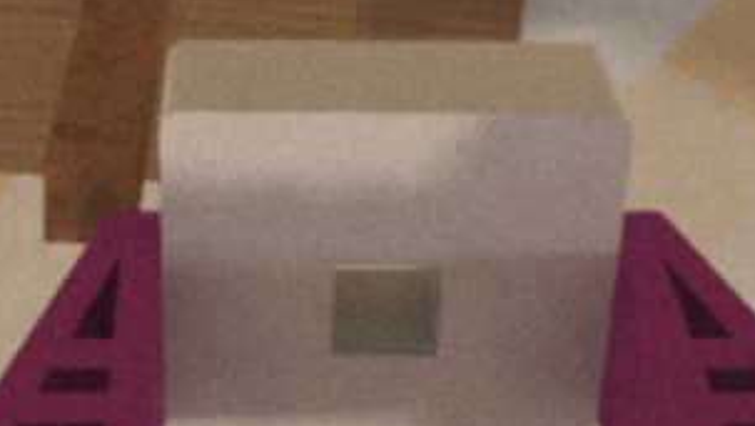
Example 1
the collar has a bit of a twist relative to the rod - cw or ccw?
ccw
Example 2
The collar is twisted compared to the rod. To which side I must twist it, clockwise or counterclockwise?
Clockwise
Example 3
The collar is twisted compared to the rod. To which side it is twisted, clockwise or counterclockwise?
Counterclockwise
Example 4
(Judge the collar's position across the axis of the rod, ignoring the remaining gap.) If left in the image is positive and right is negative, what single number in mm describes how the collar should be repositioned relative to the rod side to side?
+27.2 mm
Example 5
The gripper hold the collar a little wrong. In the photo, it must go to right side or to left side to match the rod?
Left side
